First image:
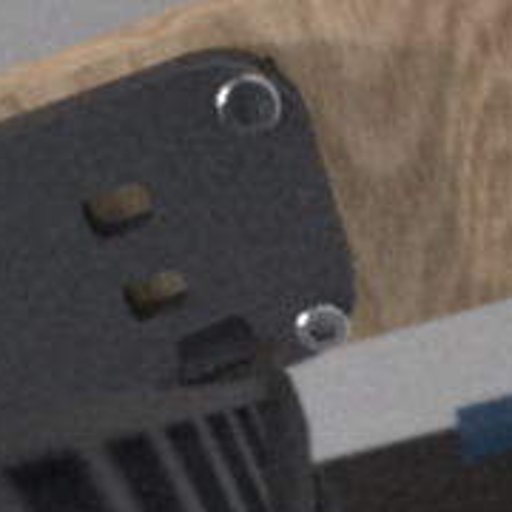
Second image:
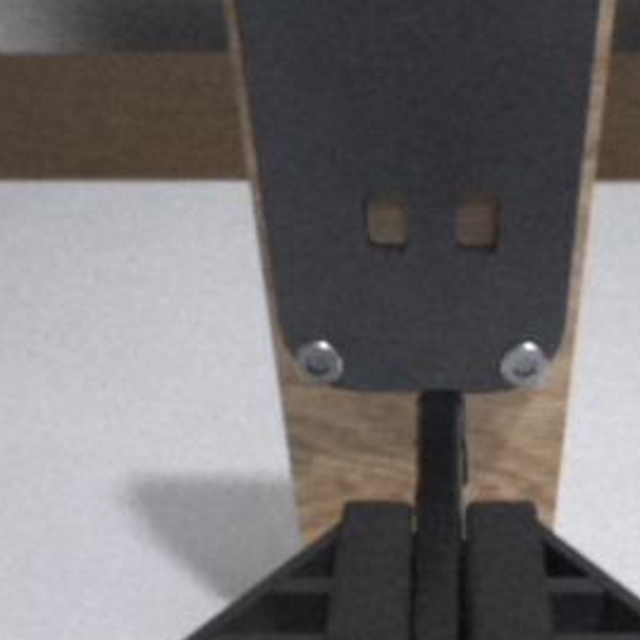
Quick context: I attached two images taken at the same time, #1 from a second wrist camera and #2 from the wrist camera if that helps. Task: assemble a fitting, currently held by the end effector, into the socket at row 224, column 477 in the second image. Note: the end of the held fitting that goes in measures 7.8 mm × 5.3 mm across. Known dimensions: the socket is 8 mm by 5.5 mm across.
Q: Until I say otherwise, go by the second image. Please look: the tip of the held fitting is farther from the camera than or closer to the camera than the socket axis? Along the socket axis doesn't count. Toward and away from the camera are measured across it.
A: farther

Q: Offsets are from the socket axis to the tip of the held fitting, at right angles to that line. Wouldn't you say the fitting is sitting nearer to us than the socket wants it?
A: No

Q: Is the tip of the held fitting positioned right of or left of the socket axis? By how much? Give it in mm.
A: left, 4.0 mm

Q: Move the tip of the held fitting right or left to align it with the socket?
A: right

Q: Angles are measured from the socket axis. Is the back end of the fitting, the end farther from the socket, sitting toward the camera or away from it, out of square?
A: Away from it
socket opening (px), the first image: [118, 213]
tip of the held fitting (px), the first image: [217, 347]
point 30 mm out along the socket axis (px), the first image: [89, 359]
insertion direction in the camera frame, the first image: [-0.01, -0.69, 0.73]
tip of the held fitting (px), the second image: [442, 417]
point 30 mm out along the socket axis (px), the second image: [480, 327]
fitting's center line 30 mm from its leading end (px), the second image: [439, 627]
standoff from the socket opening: 28.1 mm
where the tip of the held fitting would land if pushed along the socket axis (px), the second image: [446, 310]
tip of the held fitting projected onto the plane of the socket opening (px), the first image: [221, 212]
